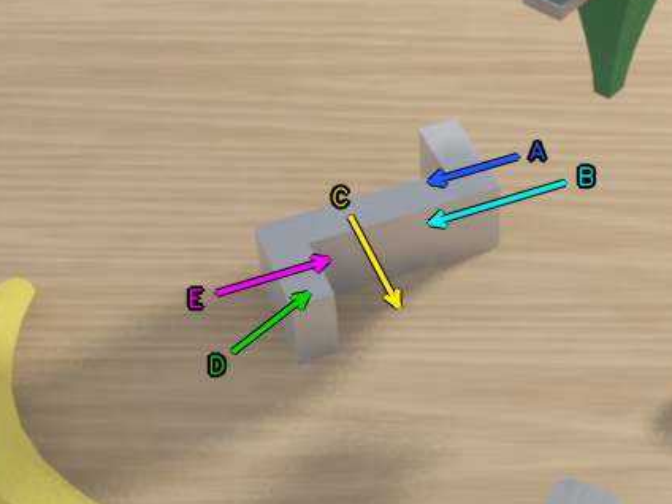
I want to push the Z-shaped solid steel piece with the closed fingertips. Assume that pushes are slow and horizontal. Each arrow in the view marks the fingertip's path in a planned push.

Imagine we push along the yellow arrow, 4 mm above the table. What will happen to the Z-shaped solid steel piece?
It slides, and turns counterclockwise by about 30° (seen from above).
